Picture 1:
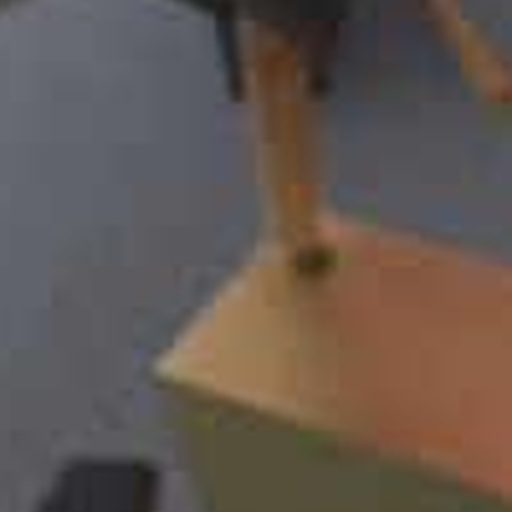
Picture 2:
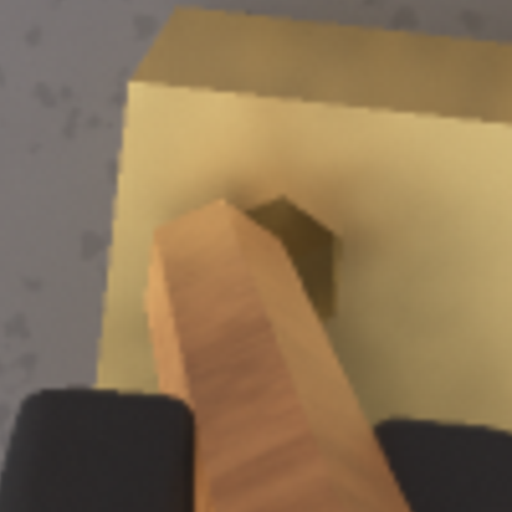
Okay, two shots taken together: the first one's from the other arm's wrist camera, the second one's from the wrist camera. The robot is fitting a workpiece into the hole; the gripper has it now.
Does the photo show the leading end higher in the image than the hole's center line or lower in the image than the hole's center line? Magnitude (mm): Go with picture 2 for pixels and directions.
Higher, 0.6 mm
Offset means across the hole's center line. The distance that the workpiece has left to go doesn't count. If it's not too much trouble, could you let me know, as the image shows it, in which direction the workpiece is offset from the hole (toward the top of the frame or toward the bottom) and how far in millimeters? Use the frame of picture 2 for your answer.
Toward the top of the frame, 0.6 mm
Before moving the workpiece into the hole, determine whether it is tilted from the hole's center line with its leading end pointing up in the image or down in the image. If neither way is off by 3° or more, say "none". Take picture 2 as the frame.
none
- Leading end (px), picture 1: (291, 234)
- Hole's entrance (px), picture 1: (314, 260)
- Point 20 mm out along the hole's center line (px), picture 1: (292, 155)
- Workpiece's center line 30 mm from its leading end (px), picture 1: (274, 75)
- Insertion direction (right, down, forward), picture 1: [0.08, 0.80, 0.60]
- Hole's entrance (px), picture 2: (274, 271)
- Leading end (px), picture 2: (213, 272)
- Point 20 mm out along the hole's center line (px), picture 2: (269, 345)
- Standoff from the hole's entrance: 3.9 mm
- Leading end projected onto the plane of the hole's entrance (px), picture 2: (216, 260)
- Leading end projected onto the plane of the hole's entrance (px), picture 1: (296, 253)
